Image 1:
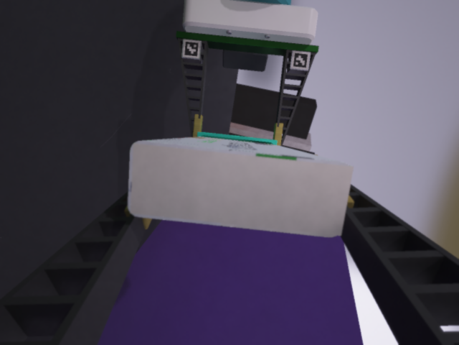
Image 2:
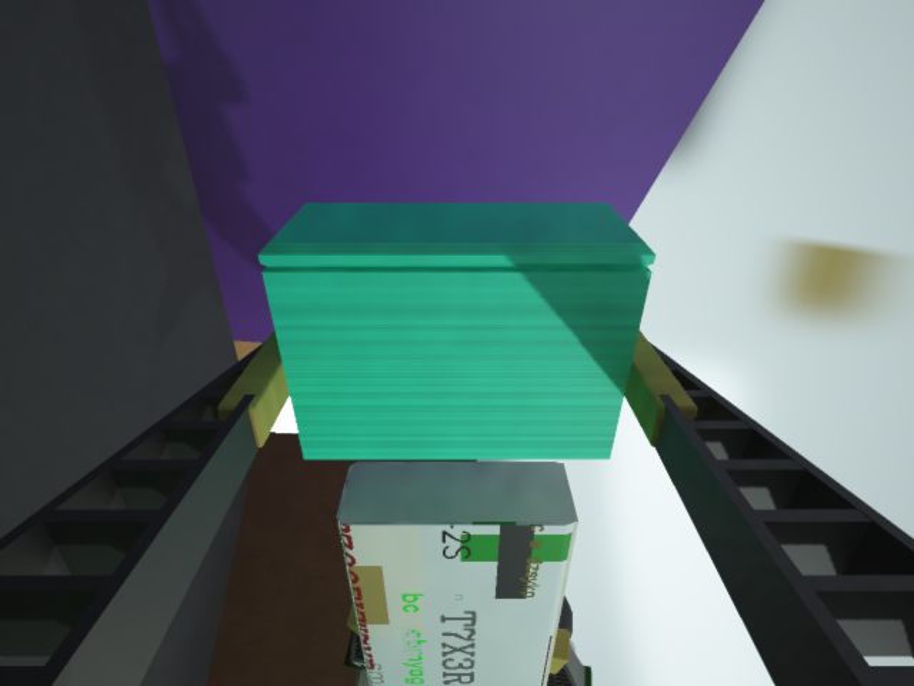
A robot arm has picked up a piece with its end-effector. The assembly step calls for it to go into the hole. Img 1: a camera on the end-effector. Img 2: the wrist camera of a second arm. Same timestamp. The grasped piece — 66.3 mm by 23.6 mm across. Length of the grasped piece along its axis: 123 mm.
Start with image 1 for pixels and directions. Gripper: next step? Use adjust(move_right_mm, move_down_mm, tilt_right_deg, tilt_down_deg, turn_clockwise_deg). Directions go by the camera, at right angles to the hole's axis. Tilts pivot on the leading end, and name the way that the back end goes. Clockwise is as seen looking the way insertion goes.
adjust(0.2, -0.4, 0, 0, 0)
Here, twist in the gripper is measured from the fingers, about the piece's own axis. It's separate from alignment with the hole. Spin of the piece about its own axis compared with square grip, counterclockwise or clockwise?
Clockwise
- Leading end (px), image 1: [235, 155]
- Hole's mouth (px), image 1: [235, 152]
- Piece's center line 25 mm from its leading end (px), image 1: [235, 158]
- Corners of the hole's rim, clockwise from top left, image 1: [199, 134], [274, 142], [270, 169], [197, 162]
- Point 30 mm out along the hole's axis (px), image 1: [235, 155]
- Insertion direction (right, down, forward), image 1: [0.02, -0.16, 0.99]
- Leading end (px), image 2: [456, 490]
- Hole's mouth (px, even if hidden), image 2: [457, 420]
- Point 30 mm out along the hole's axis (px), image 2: [457, 498]
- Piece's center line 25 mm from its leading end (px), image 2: [456, 545]
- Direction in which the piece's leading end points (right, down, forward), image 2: [0.00, -0.85, -0.52]
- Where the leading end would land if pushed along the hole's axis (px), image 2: [456, 419]
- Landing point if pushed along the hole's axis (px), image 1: [235, 152]
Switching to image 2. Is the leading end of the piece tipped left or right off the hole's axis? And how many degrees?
0°
